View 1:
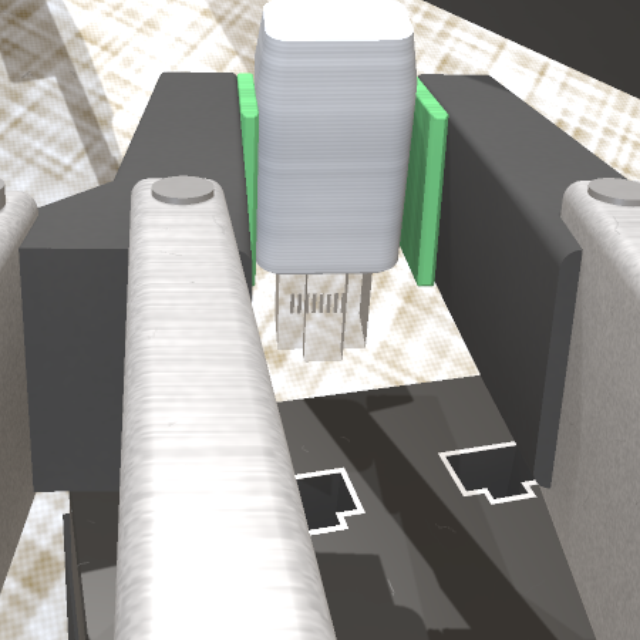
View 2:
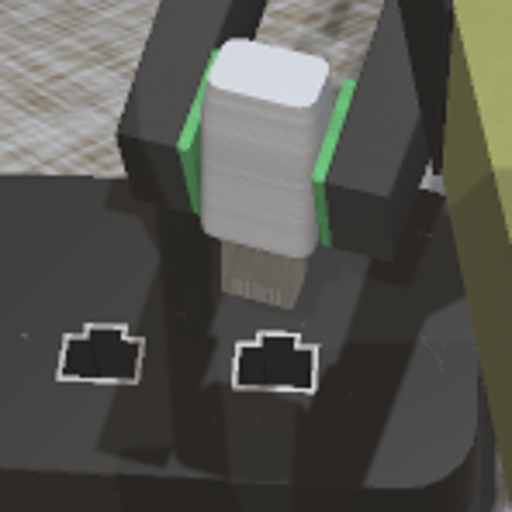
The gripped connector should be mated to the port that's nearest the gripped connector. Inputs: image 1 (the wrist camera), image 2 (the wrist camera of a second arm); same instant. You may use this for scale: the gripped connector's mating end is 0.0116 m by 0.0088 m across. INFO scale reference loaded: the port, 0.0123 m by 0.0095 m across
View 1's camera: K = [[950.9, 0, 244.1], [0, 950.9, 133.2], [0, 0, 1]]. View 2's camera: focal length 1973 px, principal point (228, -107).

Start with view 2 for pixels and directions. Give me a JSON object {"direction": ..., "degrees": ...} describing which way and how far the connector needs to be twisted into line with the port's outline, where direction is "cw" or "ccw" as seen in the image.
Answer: {"direction": "ccw", "degrees": 12.6}

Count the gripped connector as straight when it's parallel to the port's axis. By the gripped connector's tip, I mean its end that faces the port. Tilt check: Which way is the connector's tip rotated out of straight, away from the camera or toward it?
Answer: The tip is rotated 5.6° toward the camera.

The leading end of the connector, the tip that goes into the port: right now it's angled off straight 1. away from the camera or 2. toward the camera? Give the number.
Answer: 2

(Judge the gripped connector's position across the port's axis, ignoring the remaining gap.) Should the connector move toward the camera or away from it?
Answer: away

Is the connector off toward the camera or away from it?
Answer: toward

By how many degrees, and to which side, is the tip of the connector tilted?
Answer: 5.7° to the left

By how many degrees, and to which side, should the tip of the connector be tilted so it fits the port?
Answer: 5.7° to the right

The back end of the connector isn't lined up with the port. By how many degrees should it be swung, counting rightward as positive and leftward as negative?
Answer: -5.7°
